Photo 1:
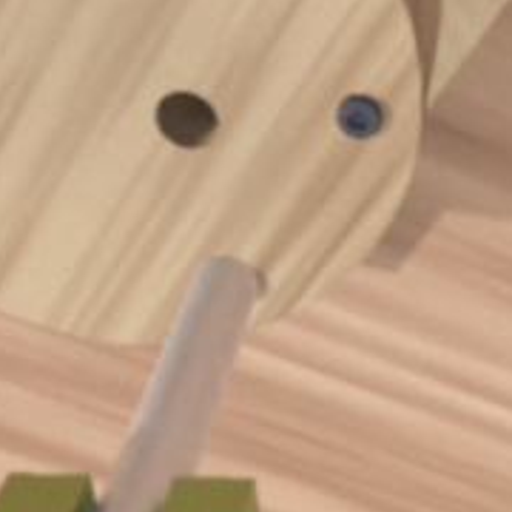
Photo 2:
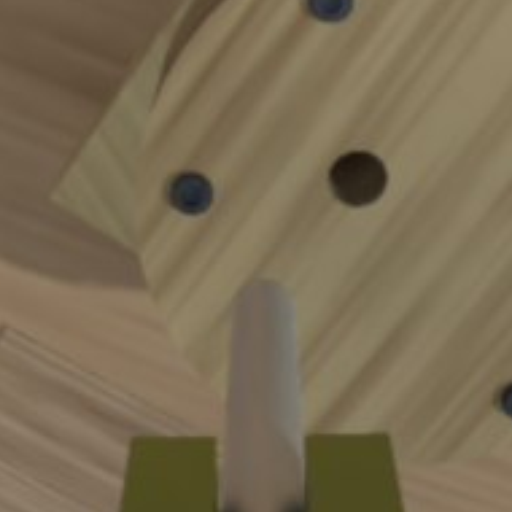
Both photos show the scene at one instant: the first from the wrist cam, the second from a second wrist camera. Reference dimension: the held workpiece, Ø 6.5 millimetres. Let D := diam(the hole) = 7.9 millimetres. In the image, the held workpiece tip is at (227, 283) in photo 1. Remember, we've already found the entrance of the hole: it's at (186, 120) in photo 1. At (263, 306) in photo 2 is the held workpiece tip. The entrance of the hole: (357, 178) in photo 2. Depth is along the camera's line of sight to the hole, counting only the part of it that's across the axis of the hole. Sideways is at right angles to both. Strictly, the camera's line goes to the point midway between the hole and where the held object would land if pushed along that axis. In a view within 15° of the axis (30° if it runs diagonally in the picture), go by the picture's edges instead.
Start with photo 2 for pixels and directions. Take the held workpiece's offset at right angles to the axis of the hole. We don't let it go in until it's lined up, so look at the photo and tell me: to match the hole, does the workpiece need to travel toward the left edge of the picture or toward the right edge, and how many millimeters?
Toward the right edge, 12.6 mm
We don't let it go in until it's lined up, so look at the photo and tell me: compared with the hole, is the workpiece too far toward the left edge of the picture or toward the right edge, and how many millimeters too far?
Toward the left edge, 12.6 mm
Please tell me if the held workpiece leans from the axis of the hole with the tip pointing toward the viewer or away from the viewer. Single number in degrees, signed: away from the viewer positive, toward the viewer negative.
-2
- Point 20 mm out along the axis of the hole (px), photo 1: (146, 199)
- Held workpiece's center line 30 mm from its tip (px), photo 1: (156, 467)
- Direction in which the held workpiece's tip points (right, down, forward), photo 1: [-0.01, -0.58, 0.82]
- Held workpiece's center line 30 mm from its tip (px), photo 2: (262, 473)
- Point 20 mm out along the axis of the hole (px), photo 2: (371, 236)
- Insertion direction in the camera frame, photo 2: [-0.03, -0.30, 0.95]
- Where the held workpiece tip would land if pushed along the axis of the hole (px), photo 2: (260, 183)
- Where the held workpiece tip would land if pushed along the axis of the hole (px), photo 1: (288, 120)
